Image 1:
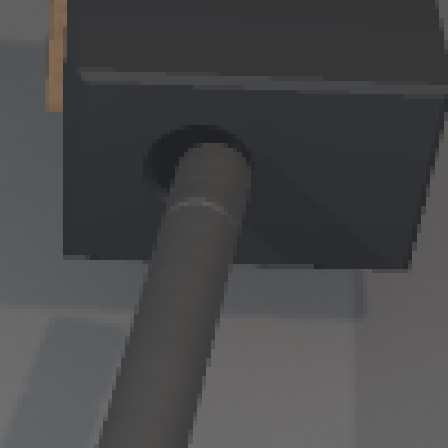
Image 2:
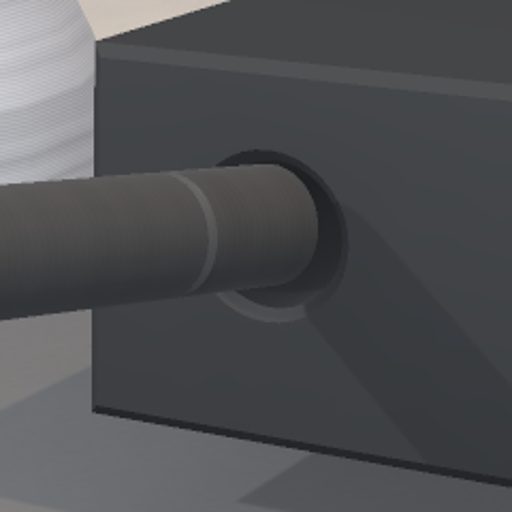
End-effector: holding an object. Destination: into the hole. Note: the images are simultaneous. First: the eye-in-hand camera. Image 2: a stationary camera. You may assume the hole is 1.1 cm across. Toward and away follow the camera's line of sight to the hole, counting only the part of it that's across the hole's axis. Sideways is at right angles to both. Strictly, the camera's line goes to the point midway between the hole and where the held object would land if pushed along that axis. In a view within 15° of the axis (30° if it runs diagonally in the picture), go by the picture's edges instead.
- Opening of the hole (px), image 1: [197, 168]
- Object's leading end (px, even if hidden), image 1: [215, 170]
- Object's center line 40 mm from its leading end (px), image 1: [158, 386]
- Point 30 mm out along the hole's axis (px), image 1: [209, 351]
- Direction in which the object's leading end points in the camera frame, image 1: [0.20, -0.64, 0.74]
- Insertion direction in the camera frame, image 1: [0.00, -0.74, 0.67]
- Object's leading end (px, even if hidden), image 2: [276, 223]
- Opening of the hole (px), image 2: [267, 236]
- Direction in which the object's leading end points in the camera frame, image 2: [0.68, 0.00, 0.73]
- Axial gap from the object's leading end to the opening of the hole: 2.3 mm
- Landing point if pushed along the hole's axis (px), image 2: [290, 217]
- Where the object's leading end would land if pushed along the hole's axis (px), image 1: [214, 157]
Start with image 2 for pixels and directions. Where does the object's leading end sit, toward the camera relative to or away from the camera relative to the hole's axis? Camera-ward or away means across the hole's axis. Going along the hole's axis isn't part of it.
Toward
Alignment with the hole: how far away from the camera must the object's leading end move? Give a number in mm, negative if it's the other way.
2.4
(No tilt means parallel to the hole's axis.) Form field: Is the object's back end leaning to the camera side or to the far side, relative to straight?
The back end leans 7.2° to the far side.
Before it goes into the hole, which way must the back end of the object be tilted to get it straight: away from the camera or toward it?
The back end must be tilted 7.2° toward the camera.
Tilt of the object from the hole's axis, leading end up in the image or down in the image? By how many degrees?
Down, 11.2 deg
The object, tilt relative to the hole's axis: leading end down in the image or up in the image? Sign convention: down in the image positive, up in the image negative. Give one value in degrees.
11.2
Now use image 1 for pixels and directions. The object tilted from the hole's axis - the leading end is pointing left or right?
Right
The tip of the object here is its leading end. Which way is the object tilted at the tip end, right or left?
Right
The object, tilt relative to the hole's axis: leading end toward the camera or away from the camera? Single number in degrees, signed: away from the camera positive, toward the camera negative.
8.1
